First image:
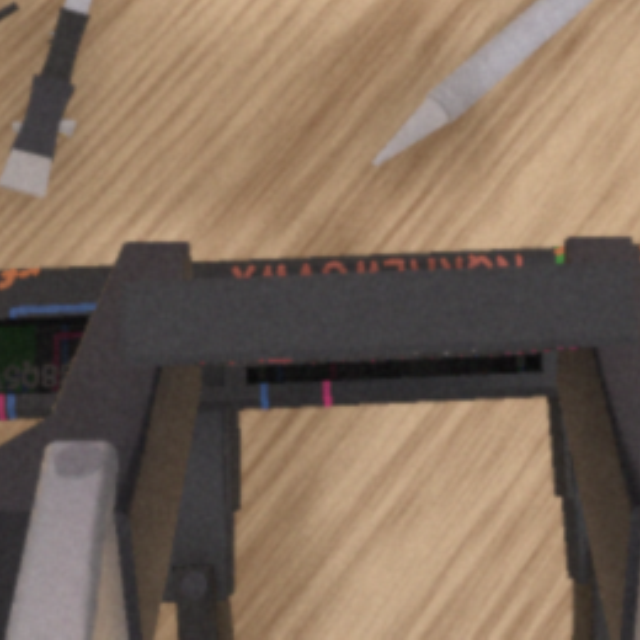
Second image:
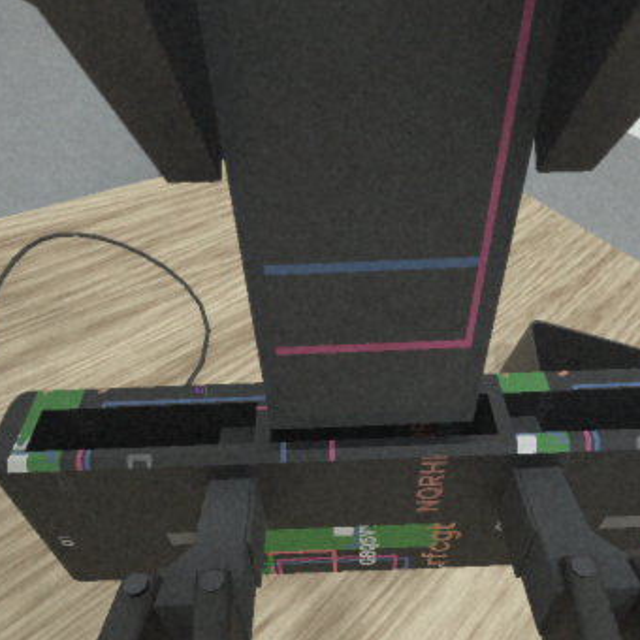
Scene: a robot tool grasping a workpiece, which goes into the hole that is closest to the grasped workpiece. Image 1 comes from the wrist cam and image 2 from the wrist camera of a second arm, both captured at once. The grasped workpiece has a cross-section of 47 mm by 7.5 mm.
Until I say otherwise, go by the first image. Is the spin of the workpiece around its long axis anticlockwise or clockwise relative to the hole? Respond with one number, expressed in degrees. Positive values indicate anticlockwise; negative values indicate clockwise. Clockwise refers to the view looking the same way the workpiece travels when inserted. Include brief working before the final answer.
Across its tip, its midline runs from (250, 344) to (505, 333)
Matched to the hole, that would run from (250, 344) to (505, 333)
So it's rolled about 0°
Answer: 0

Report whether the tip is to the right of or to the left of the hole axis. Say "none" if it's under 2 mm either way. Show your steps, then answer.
Tip at (378, 338), hole at (393, 340)
Gap along the axis ≈ 0.3 mm
Pushed straight in, it lands at (378, 338)
Its miss has a component of 14.9 px to the left
Scale that way ≈ 5.59 px/mm
Offset = 14.9 / 5.59 = 2.7 mm
Answer: left

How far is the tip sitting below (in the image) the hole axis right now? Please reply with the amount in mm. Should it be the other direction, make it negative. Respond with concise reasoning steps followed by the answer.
Tip at (378, 338), hole at (393, 340)
Gap along the axis ≈ 0.3 mm
Pushed straight in, it lands at (378, 338)
Its miss has a component of 1.4 px toward the top of the picture
Scale that way ≈ 5.72 px/mm
Offset = 1.4 / 5.72 = 0.2 mm
Answer: -0.2
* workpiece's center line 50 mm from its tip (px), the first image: (378, 331)
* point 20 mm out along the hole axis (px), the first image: (395, 337)
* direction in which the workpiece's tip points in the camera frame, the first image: [0.00, 0.23, 0.97]
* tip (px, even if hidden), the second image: (370, 415)
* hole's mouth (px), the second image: (382, 417)
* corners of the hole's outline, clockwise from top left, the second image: (272, 401), (487, 393), (499, 434), (269, 442)
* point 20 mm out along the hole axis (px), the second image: (385, 353)
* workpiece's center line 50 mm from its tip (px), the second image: (374, 218)
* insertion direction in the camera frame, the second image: [0.02, 0.66, 0.75]
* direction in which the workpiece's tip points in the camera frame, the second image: [0.03, 0.66, 0.75]
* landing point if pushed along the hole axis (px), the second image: (370, 416)

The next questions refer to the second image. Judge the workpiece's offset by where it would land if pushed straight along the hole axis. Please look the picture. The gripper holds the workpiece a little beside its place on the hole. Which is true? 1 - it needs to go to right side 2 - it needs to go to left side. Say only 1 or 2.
1
